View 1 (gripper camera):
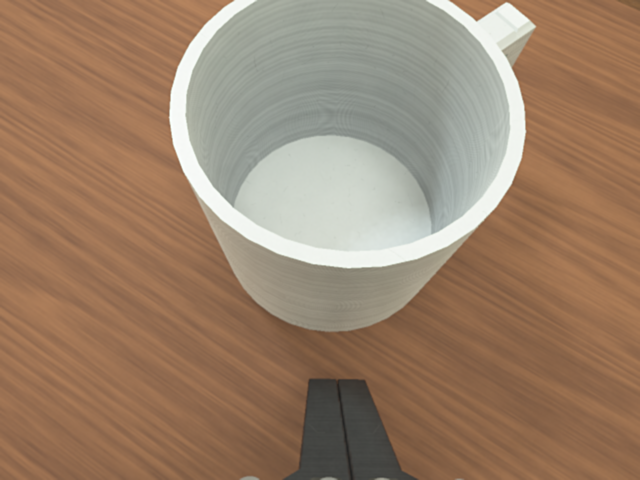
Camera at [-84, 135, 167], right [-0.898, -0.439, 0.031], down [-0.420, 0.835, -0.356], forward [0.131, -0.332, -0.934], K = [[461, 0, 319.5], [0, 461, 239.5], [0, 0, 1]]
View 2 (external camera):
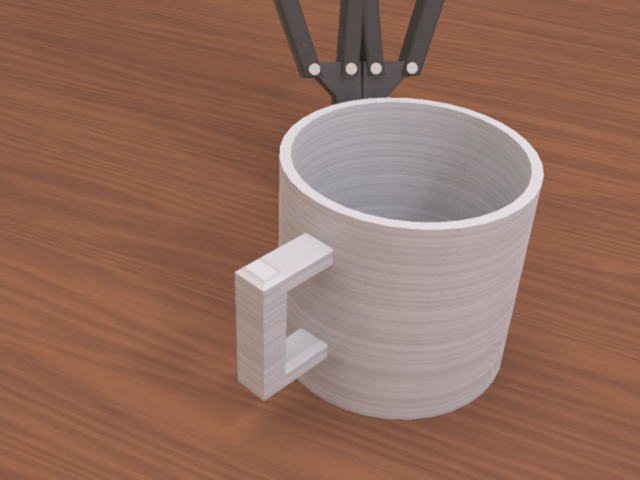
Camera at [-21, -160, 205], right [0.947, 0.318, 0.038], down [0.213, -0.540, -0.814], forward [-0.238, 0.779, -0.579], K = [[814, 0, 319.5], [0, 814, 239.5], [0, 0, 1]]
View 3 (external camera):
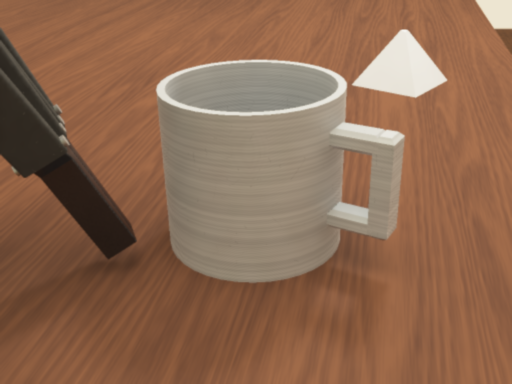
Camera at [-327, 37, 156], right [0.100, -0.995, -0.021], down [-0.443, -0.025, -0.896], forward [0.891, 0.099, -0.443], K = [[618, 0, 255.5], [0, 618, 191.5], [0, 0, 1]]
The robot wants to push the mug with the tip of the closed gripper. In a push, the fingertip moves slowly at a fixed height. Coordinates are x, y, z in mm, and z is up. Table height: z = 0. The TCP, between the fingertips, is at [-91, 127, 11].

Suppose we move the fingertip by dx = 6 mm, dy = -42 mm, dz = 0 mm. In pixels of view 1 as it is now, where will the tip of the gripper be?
[371, 279]

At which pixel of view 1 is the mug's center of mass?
[350, 177]

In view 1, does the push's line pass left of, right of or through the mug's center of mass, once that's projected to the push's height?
Right of it

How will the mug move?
It slides, and turns counterclockwise by about 5° (seen from above).
